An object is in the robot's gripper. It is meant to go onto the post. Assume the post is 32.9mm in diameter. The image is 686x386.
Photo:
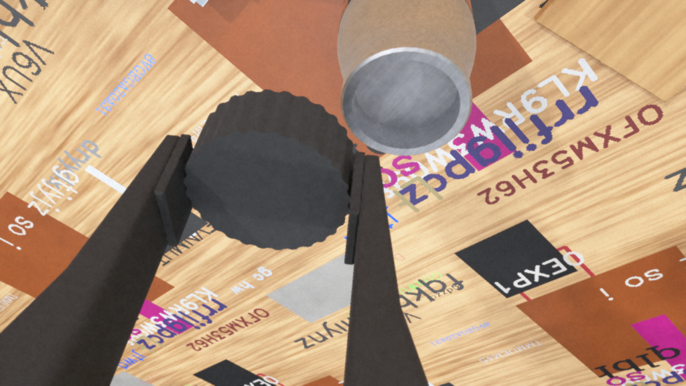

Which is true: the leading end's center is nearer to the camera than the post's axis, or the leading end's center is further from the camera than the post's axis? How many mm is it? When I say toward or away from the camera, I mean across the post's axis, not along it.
further, 12.5 mm
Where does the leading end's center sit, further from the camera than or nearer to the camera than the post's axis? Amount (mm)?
further, 12.5 mm
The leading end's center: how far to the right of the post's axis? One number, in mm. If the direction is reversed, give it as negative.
-30.0
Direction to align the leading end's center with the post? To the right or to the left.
right
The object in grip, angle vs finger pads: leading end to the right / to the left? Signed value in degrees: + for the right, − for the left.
0
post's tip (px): (405, 107)
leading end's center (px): (278, 154)
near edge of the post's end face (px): (418, 52)
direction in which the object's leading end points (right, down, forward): [0.09, -0.70, 0.71]
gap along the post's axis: 10.3 mm
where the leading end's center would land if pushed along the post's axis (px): (284, 129)
